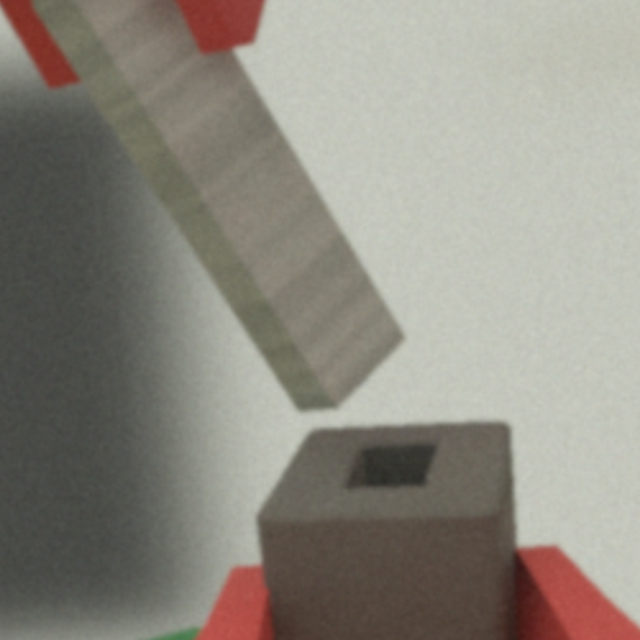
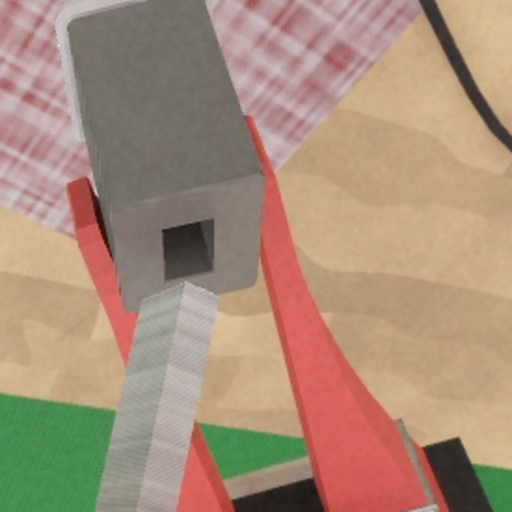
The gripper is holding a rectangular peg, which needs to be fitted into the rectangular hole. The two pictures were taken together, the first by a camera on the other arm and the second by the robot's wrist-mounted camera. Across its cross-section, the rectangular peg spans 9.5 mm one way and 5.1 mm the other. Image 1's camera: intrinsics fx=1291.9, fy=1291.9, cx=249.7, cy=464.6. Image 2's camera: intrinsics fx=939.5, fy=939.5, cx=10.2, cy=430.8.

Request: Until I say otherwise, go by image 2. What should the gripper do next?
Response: Swing the rectangular peg's tail end 25° right and 9° closer to the camera, pivoting on its leading end. Roll it 37° counterclockwise, as seen from its tail end. Shift the rectangular peg 3 mm right and 2 mm farther from the camera. Then push it straight in.

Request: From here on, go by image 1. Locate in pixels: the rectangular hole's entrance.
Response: (391, 464)

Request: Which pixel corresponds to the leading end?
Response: (353, 376)

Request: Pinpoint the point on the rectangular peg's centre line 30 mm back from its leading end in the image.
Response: (150, 52)

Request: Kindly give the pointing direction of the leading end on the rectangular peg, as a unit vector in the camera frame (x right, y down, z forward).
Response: [0.53, 0.77, 0.35]

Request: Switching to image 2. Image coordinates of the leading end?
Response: (179, 297)

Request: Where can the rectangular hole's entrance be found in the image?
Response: (189, 252)

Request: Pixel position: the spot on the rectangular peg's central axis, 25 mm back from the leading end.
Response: (137, 492)

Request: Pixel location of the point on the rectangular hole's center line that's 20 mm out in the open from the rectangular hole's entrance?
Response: (226, 385)

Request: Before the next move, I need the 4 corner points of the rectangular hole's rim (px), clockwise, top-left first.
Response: (162, 230), (214, 219), (213, 271), (165, 282)

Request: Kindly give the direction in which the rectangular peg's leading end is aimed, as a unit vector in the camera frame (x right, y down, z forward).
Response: [0.23, -0.95, 0.21]

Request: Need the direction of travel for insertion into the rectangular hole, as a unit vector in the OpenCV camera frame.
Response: [-0.13, -0.87, 0.47]

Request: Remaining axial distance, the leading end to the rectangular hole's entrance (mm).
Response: 7 mm

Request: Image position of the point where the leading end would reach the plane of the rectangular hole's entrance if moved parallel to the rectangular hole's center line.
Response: (167, 250)

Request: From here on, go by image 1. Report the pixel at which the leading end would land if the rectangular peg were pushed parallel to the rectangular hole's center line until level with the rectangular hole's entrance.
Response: (361, 460)
